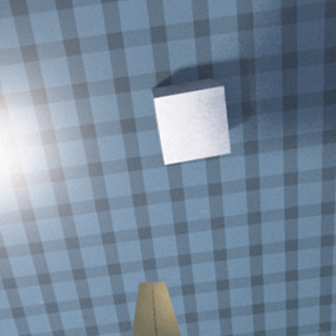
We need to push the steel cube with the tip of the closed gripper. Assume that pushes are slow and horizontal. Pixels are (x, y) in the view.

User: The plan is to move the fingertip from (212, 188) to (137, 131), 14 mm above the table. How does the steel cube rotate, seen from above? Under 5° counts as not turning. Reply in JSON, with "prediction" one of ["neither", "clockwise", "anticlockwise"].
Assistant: {"prediction": "clockwise"}
